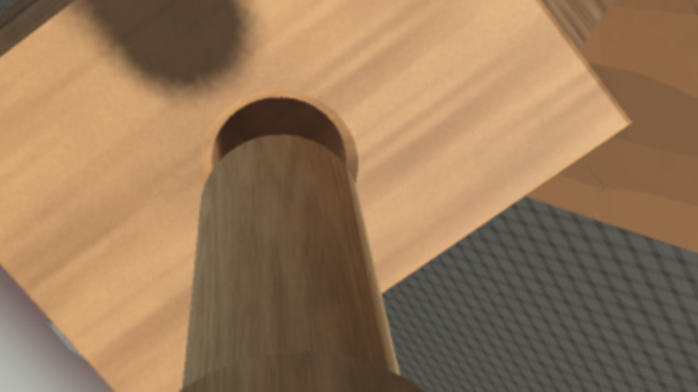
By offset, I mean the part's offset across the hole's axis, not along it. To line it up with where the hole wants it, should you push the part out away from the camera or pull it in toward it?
Push out
